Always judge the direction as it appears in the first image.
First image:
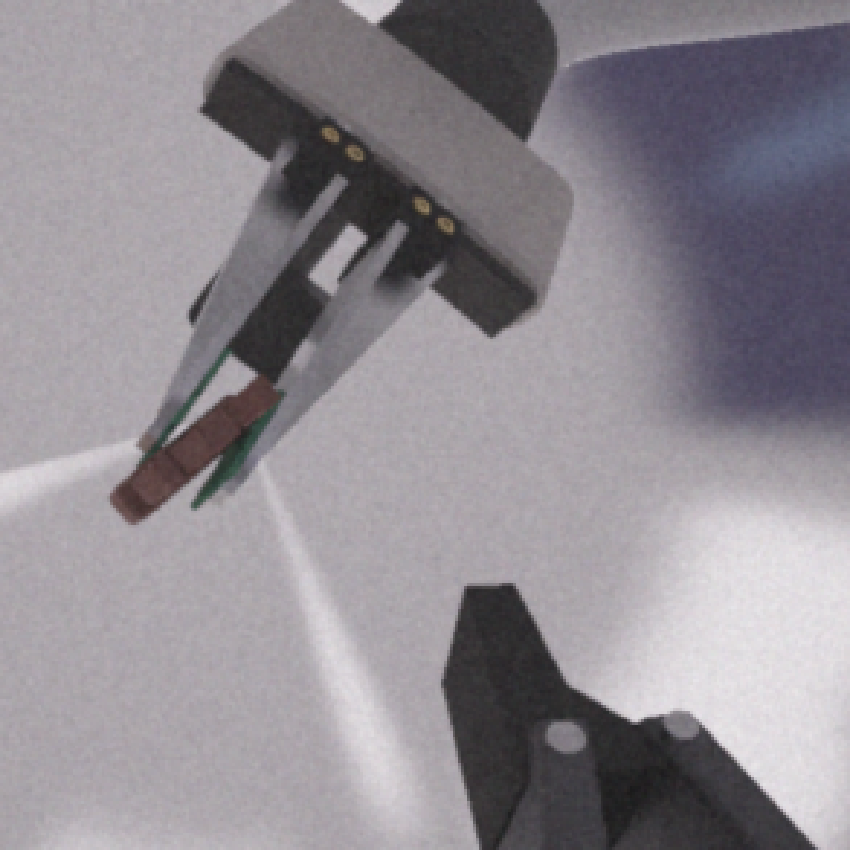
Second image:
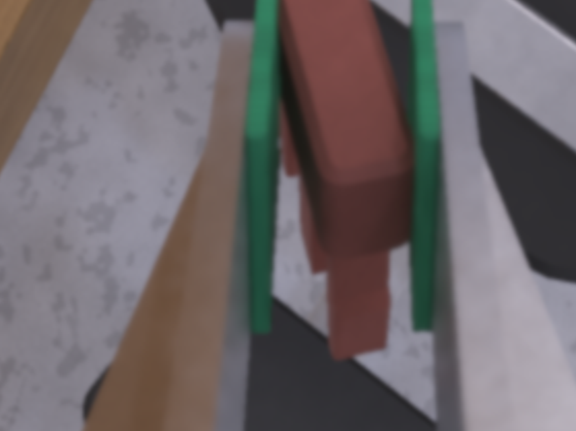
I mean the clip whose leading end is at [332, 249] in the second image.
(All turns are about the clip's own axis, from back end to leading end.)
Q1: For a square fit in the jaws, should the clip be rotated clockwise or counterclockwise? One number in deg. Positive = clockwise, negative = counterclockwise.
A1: -14
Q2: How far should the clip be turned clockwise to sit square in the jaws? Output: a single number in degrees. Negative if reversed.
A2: -14
